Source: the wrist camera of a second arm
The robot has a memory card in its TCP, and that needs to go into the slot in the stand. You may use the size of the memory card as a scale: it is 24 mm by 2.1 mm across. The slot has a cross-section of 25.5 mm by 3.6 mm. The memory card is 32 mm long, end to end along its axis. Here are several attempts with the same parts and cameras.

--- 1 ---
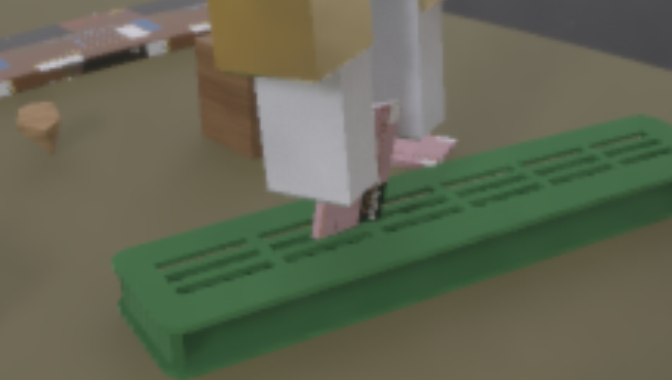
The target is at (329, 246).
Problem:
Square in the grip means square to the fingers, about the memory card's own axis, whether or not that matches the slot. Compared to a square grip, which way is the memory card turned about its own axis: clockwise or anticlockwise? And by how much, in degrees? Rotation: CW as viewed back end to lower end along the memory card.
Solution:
14° clockwise

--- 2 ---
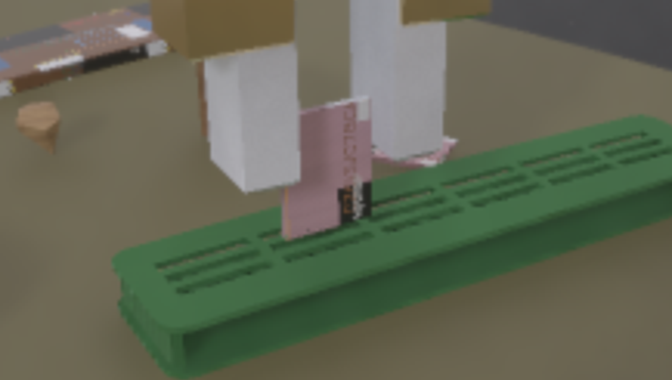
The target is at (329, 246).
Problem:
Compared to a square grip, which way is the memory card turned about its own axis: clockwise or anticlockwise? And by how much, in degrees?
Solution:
4° anticlockwise

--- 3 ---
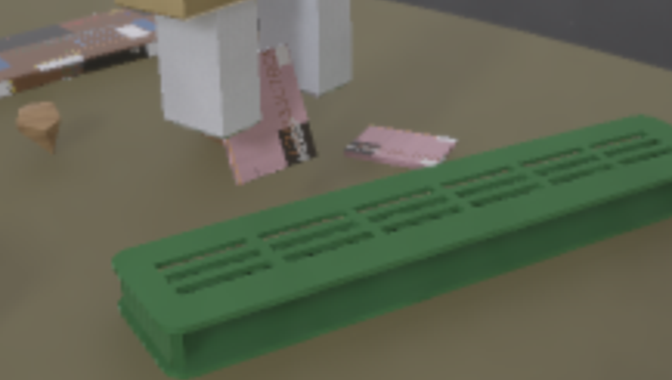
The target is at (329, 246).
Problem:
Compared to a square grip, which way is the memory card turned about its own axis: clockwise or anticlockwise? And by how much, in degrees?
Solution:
21° clockwise

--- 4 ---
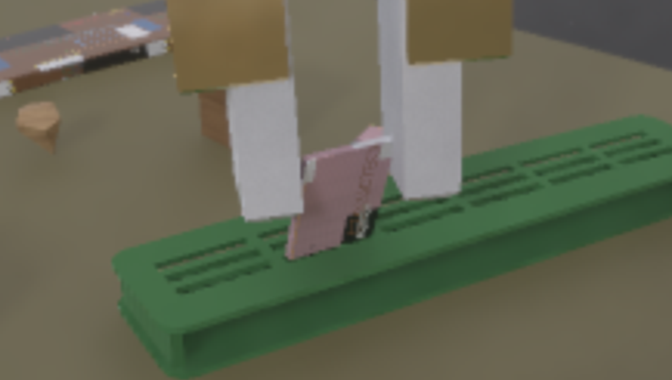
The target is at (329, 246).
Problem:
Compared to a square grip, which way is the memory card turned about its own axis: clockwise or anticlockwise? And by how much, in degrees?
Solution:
18° anticlockwise

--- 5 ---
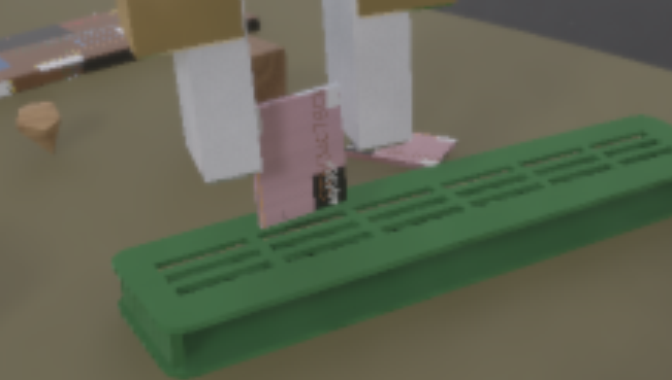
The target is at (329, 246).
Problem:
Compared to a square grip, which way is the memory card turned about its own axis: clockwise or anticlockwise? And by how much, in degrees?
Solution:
11° anticlockwise

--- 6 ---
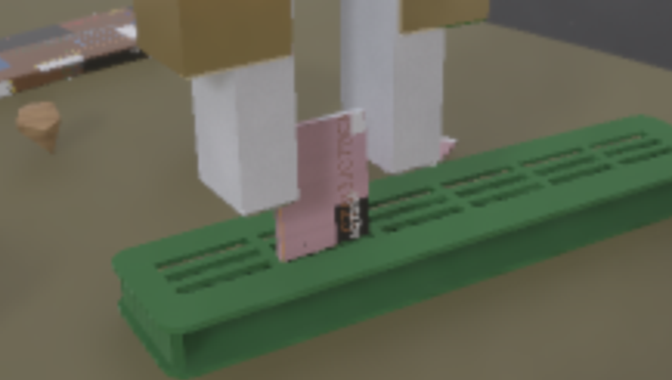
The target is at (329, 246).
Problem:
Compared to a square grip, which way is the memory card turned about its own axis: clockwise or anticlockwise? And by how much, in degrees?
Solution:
0°

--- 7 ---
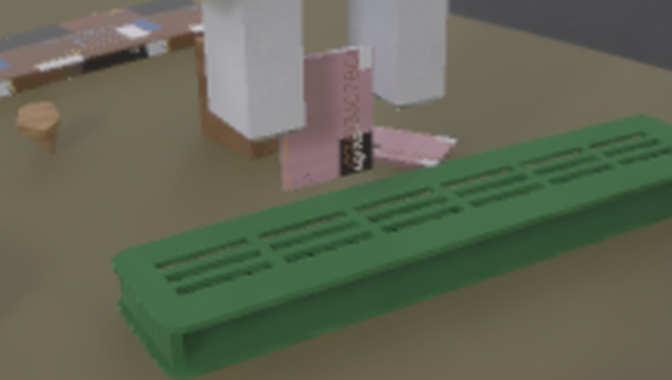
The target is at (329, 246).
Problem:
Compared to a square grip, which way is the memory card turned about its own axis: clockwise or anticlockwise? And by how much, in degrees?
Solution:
0°

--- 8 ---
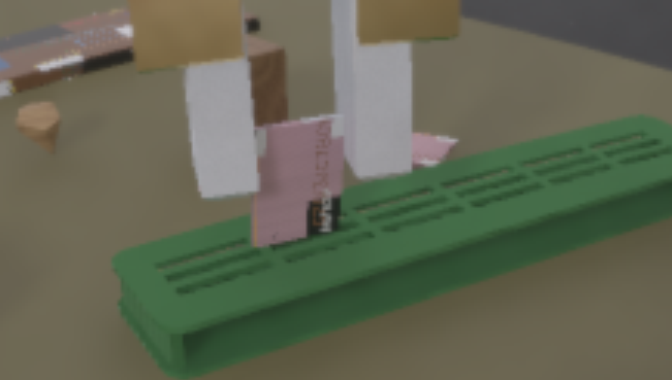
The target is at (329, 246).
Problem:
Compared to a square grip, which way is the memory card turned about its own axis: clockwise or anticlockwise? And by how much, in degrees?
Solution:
16° anticlockwise
